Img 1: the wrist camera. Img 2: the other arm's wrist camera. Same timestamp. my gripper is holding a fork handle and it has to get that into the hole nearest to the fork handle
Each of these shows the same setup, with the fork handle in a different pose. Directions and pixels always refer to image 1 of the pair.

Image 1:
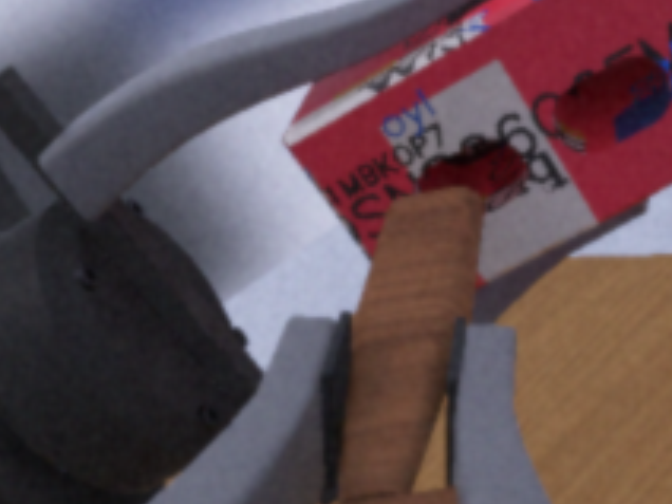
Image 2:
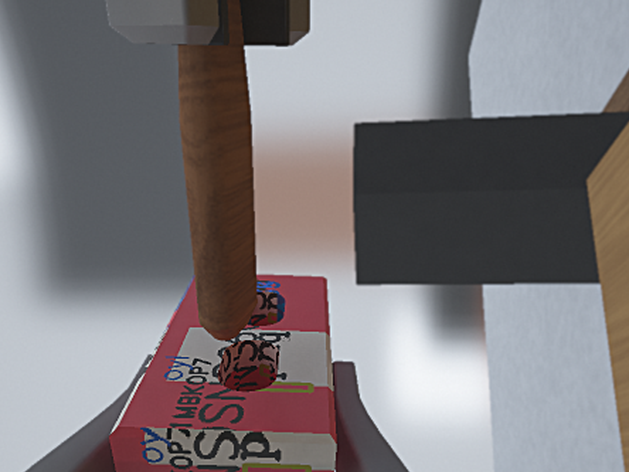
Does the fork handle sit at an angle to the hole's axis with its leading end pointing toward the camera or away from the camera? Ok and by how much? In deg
Away, 1°
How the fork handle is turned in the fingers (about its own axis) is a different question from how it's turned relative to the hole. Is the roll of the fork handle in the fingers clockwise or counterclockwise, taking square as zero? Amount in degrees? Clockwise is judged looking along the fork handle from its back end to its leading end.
Counterclockwise, 15°
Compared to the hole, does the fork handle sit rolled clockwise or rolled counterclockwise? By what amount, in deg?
Clockwise, 18°
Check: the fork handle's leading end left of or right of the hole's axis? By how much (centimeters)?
Left, 0.48 cm
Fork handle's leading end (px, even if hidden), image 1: x=437, y=204
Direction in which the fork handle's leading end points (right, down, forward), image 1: [0.02, -0.47, 0.88]

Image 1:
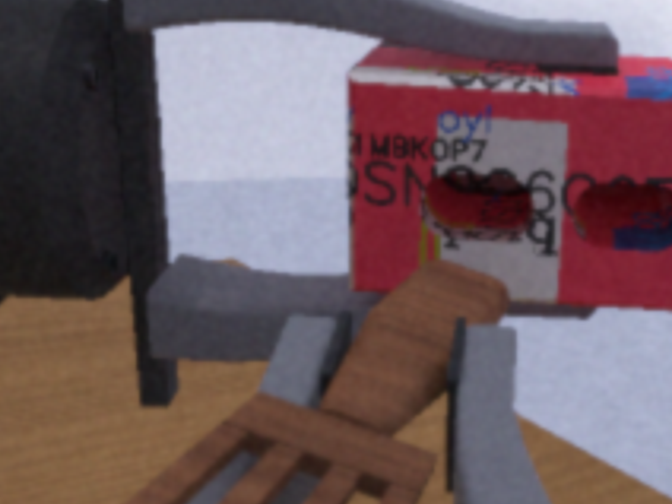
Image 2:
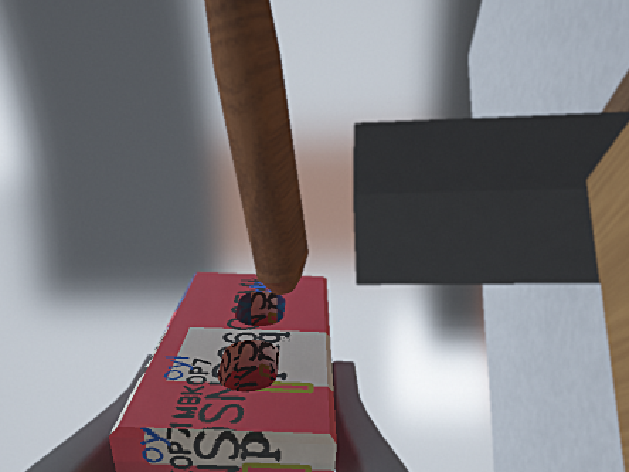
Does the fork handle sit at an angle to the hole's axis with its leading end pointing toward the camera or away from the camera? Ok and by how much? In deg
Away, 9°
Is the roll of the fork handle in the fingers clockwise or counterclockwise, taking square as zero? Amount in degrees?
Clockwise, 16°
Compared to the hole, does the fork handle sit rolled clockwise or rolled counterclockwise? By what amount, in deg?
Clockwise, 15°
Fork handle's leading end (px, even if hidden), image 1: x=466, y=285
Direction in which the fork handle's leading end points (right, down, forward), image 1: [0.11, -0.21, 0.97]

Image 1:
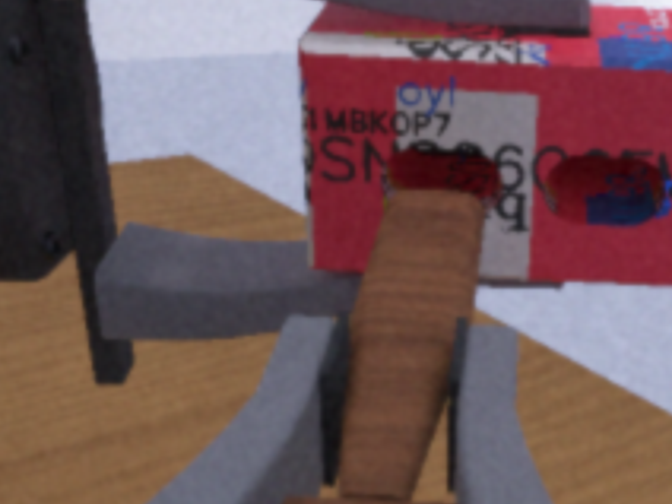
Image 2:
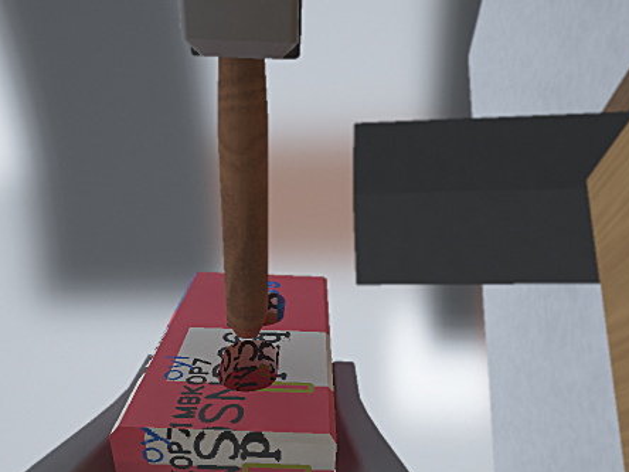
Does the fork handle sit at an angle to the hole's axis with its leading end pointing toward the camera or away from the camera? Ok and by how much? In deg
0°
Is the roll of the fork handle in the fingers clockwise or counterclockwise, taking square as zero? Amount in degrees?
0°
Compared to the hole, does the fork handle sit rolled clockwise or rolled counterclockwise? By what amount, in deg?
0°
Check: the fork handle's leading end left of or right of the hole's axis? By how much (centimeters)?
0.00 cm
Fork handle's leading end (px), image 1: x=437, y=204
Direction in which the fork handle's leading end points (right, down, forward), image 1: [0.02, -0.47, 0.88]

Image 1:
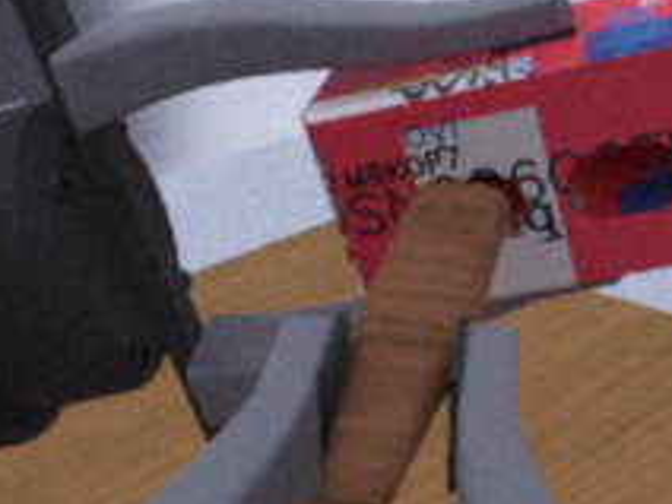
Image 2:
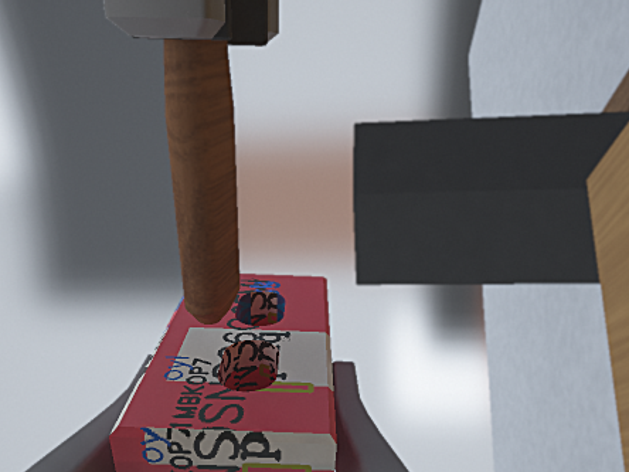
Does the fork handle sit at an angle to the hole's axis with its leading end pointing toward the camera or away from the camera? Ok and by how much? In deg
Toward, 2°
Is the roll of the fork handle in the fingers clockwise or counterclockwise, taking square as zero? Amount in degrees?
0°
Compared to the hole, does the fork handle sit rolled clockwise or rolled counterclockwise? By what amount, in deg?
Clockwise, 16°
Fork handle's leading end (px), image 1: x=464, y=196
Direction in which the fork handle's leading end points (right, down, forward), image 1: [0.11, -0.50, 0.86]
